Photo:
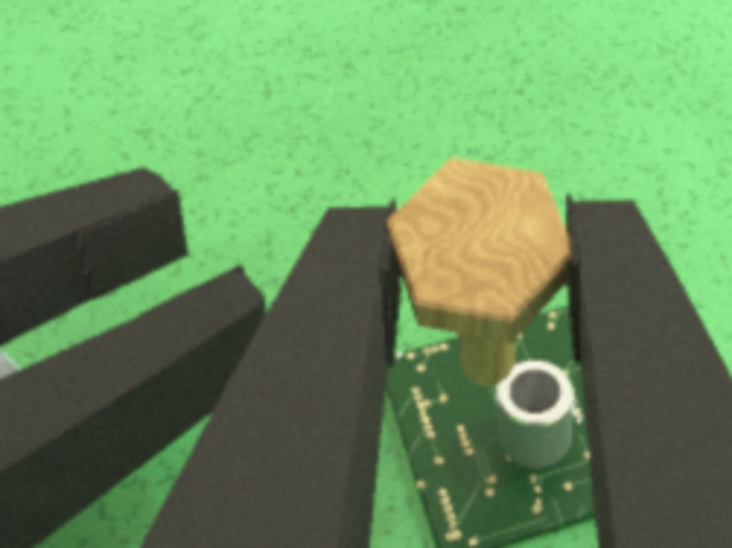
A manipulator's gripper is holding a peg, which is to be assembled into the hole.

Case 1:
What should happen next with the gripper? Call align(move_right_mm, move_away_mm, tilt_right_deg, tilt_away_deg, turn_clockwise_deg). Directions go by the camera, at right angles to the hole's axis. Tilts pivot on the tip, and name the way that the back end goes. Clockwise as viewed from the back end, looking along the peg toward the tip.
align(6.3, 2.3, 0, 14, 0)
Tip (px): (488, 359)
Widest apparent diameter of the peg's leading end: 54 px
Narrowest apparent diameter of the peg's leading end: 51 px
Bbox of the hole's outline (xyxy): [508, 368, 561, 413]
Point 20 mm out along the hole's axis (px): (533, 303)
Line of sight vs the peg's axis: 21°
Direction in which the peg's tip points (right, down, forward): [0.02, 0.56, 0.83]
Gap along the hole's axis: 0.0110 m
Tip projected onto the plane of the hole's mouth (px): (490, 406)
